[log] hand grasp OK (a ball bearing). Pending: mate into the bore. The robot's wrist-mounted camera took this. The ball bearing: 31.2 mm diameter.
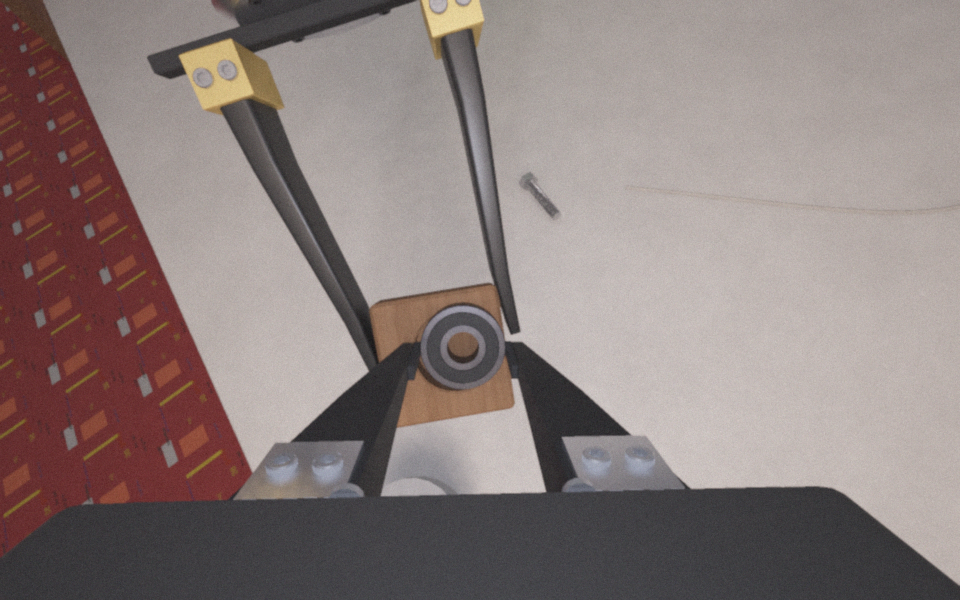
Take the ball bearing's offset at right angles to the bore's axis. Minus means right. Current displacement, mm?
-3.2 mm
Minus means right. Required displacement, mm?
3.2 mm
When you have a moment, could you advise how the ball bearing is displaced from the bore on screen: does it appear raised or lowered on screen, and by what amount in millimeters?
Raised, 4.2 mm
